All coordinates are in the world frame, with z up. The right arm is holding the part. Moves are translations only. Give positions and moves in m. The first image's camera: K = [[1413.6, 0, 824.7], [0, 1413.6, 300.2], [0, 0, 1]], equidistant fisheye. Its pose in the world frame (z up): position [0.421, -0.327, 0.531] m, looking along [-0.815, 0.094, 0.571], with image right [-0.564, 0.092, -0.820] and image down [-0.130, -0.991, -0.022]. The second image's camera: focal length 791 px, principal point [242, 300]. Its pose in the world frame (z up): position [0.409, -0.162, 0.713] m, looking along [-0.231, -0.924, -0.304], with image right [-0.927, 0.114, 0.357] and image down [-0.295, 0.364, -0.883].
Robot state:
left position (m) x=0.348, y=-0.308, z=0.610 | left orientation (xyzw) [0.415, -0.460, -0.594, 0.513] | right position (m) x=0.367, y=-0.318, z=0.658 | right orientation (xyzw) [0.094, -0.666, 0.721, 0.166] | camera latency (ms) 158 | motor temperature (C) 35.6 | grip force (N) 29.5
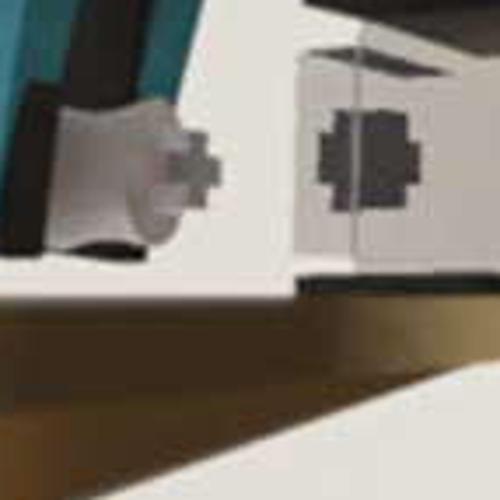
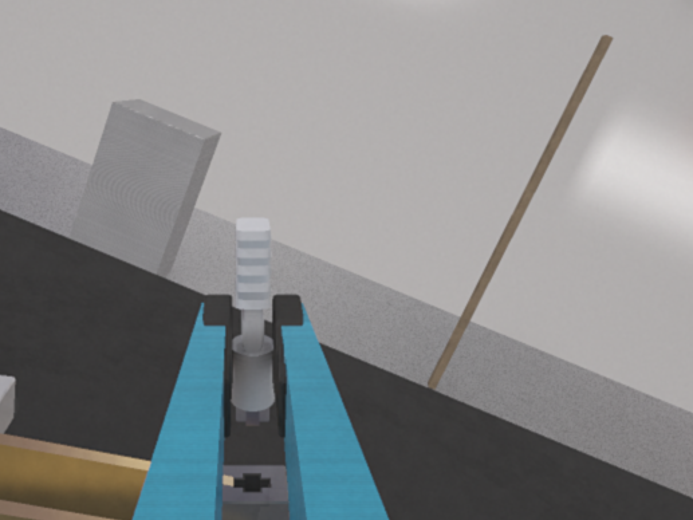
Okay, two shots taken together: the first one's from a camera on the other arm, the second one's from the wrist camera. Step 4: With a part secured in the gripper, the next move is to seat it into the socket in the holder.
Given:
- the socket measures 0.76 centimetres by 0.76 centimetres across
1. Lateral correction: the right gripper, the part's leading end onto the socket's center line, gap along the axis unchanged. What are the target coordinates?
x=0.367, y=-0.318, z=0.658
